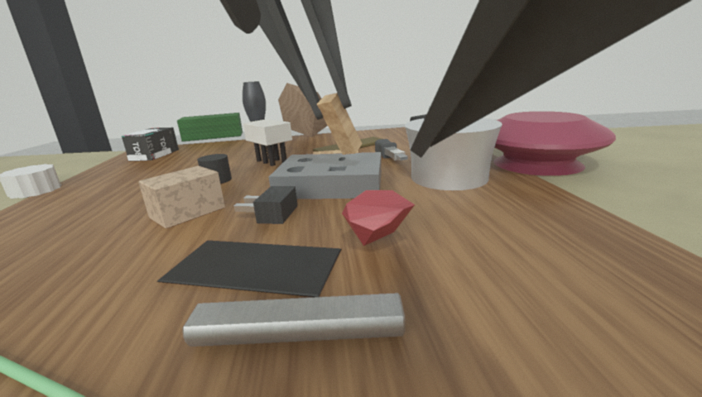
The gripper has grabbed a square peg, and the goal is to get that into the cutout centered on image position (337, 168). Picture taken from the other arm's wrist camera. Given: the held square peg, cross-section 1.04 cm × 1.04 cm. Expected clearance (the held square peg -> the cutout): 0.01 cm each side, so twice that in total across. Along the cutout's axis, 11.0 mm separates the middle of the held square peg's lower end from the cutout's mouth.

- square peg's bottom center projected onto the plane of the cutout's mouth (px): x=353, y=165
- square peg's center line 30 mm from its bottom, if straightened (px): x=349, y=102
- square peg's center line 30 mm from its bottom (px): x=333, y=109
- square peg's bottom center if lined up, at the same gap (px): x=336, y=151
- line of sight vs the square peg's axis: 62°

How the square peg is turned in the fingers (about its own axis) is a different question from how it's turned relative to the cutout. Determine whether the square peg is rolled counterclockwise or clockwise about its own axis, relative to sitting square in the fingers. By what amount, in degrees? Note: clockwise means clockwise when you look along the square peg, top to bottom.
Unclear from this view: probably between 43° clockwise and 13° clockwise. A closer look or another angle would help.

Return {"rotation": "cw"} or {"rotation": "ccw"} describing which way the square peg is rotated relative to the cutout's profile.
{"rotation": "cw"}

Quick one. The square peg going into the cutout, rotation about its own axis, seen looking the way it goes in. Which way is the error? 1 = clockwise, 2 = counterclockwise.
1
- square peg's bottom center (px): x=352, y=149

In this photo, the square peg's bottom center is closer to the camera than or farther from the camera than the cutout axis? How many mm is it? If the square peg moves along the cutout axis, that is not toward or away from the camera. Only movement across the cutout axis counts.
Hard to tell from this view: probably between 5 mm closer and 5 mm farther. A closer look or another angle would help.
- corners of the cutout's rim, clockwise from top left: x=330, y=166, x=346, y=165, x=344, y=170, x=328, y=170

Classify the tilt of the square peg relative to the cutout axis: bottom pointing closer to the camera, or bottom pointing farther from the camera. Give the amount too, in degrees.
farther, 16°

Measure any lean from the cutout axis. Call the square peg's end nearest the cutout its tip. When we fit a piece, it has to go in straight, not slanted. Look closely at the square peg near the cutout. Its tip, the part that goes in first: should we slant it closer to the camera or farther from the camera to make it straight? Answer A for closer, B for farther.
A
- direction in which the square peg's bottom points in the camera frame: [0.39, 0.72, 0.57]
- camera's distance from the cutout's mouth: 22.8 cm

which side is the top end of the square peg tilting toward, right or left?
left

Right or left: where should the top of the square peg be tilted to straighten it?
right
